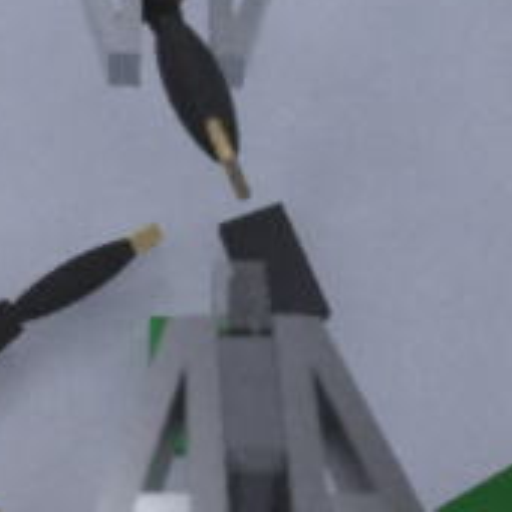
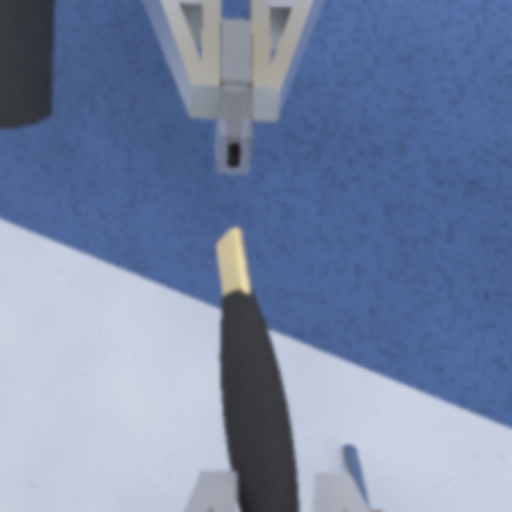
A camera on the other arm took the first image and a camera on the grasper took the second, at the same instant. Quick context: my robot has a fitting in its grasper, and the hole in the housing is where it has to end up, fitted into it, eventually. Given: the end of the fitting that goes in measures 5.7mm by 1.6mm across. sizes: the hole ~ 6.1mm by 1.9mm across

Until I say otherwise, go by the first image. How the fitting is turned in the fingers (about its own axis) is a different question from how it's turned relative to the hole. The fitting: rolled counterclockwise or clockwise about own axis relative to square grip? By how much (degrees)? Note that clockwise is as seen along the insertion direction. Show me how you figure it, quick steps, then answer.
Across its tip, its midline runs from (230, 182) to (243, 175)
Square in the fingers, that would run from (229, 179) to (244, 178)
So it's rolled about 24° clockwise
Final answer: Clockwise, 24 deg
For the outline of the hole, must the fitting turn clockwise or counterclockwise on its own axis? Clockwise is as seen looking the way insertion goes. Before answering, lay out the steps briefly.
Across its tip, its midline runs from (230, 182) to (243, 175)
Matched to the hole, that would run from (229, 179) to (244, 178)
So it's rolled about 22° clockwise
Final answer: Counterclockwise
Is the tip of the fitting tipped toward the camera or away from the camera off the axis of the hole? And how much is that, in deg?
Toward, 6 deg
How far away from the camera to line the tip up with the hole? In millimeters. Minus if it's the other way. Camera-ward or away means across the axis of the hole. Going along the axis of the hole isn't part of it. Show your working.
The first image: tip at (237, 178), hole at (237, 300)
The second image: tip at (228, 237), hole at (234, 155)
Let g be the gap along the axis, d the offset away from the first image's camera, and s the offset to the right in the first image
s ≈ 1.1 mm
In the first image it looks 11.8 mm out along the axis: 0.63 g - 0.78 d = 11.8
In the second image it looks 10.7 mm out along the axis: 0.81 g + 0.59 d - 0.09 s = 10.7
Solving: g = 15.3 mm, d = -2.7 mm
Final answer: 2.7
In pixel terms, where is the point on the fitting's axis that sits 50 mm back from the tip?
(161, 9)
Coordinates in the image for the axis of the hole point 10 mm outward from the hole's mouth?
(231, 234)
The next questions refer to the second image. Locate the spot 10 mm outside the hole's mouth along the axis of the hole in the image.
(233, 214)
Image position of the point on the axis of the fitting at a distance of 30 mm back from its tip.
(264, 472)
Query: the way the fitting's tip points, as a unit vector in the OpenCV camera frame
[-0.13, -0.82, 0.56]
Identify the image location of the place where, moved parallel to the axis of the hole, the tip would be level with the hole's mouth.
(229, 143)
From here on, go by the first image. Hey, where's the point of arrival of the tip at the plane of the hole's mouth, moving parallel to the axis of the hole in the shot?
(246, 275)
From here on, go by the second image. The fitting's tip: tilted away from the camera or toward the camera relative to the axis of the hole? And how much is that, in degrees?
Toward, 7 deg
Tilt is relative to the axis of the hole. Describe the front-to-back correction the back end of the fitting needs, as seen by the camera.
Leaning toward the camera
